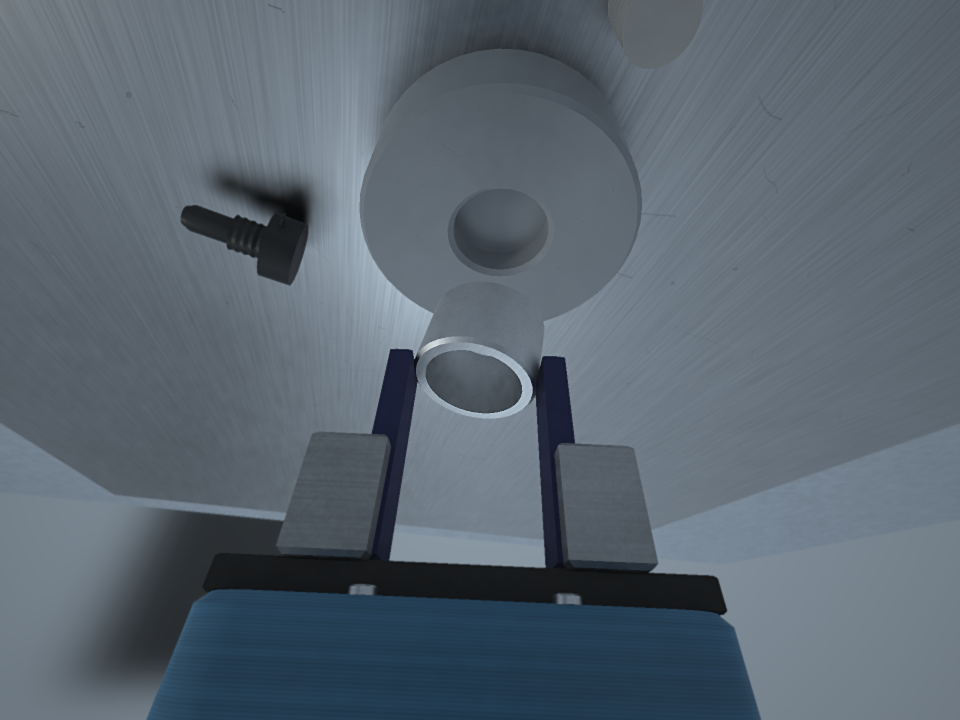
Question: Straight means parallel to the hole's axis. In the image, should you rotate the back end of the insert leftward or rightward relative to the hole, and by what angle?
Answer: Rightward, 9°
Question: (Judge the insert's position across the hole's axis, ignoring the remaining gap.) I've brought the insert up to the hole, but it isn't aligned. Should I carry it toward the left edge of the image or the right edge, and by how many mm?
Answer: The right edge, 3.4 mm
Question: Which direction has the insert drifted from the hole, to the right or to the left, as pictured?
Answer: It has drifted to the left.
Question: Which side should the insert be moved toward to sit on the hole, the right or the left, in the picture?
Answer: right
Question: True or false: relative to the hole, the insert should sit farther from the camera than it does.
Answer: True
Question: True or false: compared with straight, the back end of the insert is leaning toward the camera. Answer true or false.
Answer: true
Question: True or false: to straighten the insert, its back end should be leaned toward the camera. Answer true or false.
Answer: false
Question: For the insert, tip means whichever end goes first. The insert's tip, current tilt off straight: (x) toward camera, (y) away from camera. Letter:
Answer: y
